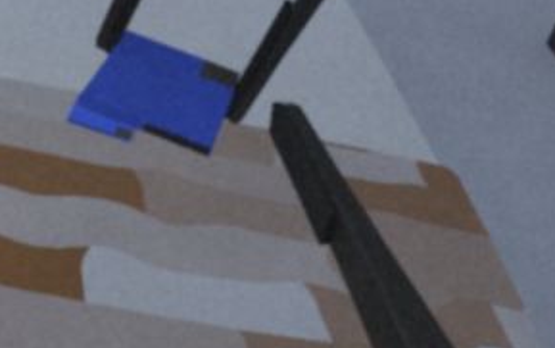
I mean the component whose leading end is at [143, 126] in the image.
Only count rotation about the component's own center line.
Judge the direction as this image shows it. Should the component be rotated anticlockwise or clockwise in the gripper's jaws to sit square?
clockwise
